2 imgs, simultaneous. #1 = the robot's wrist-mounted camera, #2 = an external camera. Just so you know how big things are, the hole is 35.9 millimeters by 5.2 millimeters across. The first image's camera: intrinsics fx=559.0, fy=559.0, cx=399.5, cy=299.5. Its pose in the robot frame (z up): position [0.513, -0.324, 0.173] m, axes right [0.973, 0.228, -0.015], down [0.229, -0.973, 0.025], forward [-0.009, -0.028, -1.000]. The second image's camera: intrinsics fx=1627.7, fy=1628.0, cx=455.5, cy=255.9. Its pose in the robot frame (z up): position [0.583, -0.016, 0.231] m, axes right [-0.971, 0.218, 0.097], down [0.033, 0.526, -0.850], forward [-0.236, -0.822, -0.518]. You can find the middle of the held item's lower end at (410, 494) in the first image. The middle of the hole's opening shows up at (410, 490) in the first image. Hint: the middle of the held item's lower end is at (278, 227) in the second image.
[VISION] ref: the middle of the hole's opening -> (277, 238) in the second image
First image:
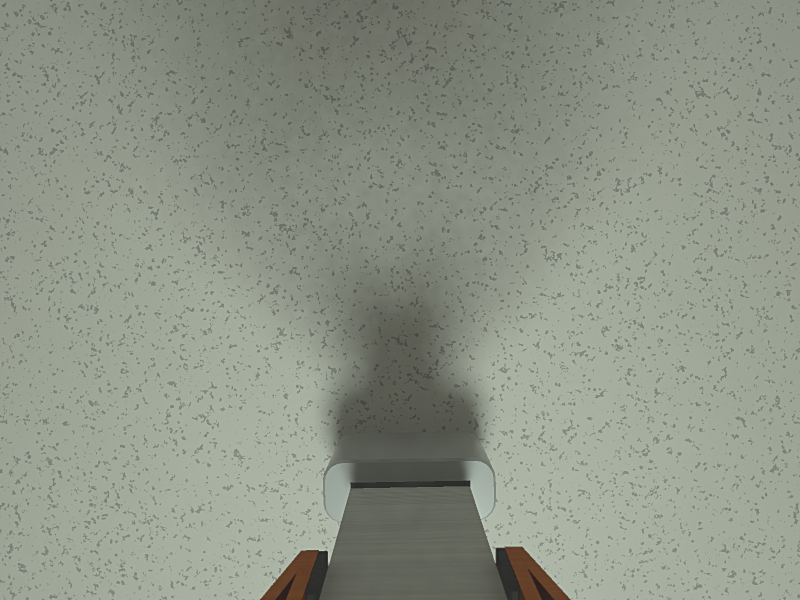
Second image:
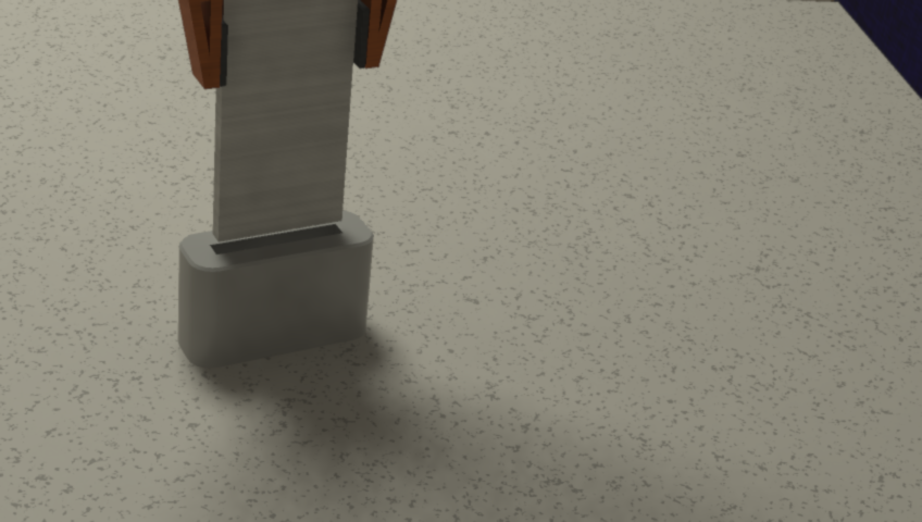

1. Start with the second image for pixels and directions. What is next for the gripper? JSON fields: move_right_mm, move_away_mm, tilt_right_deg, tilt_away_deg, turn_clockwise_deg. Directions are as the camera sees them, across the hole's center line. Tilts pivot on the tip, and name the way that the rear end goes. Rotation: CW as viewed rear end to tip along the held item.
{"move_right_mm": -0.1, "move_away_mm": 0.1, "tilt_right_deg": 0, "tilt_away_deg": 1, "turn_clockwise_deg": 0}
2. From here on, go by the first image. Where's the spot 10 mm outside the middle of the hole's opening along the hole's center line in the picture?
(410, 503)
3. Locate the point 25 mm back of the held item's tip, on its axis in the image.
(411, 530)
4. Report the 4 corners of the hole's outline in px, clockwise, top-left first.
(350, 482), (470, 480), (470, 497), (350, 499)
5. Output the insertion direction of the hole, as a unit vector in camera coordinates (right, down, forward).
[0.01, -0.02, 1.00]
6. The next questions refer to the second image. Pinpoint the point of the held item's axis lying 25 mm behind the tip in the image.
(282, 144)
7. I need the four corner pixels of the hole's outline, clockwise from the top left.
(209, 244), (335, 223), (343, 233), (216, 254)
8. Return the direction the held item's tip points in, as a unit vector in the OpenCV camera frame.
[-0.10, 0.84, 0.53]
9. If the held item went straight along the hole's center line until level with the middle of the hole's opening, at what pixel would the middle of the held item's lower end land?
(277, 239)
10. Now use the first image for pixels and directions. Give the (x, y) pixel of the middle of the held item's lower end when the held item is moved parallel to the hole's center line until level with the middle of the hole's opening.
(410, 489)
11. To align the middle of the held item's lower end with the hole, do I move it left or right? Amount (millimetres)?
0 mm
